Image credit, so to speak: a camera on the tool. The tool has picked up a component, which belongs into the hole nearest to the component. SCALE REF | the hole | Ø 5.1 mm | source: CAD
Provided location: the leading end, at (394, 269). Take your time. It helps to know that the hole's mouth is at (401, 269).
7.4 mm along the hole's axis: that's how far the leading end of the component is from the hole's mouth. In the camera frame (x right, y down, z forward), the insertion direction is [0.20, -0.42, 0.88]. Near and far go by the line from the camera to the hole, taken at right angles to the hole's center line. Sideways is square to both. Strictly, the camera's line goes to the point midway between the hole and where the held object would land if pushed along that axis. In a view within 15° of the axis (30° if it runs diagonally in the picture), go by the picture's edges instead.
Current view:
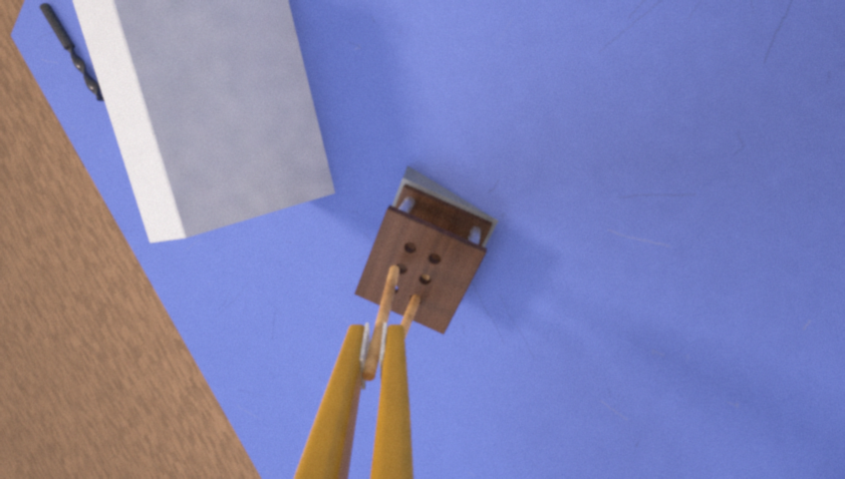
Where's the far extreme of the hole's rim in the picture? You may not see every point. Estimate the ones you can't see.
(398, 273)
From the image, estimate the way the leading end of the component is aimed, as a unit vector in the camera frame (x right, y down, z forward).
[0.07, -0.42, 0.90]
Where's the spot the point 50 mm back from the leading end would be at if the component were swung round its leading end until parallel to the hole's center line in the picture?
(356, 341)
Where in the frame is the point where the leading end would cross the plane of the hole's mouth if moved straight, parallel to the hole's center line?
(399, 261)
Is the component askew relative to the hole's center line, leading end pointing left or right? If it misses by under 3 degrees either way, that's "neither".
left
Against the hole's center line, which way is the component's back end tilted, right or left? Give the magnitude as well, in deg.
right, 7 degrees
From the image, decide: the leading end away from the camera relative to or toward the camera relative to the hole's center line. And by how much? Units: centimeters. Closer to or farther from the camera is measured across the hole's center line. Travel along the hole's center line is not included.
toward, 0.32 cm
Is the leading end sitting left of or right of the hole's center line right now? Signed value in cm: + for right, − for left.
-0.24
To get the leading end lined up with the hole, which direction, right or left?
right
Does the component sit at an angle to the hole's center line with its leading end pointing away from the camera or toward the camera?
away
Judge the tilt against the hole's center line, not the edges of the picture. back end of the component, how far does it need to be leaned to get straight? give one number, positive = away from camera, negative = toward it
+4°
